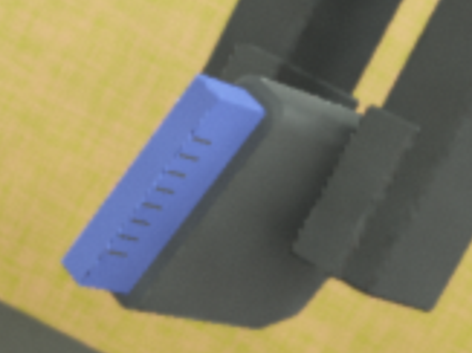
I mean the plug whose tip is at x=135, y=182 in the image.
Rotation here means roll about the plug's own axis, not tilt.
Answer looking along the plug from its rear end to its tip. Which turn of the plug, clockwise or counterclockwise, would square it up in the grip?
clockwise
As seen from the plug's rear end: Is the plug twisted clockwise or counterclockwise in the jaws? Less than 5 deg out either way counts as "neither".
counterclockwise
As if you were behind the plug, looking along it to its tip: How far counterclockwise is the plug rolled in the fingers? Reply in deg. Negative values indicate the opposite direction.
14.6
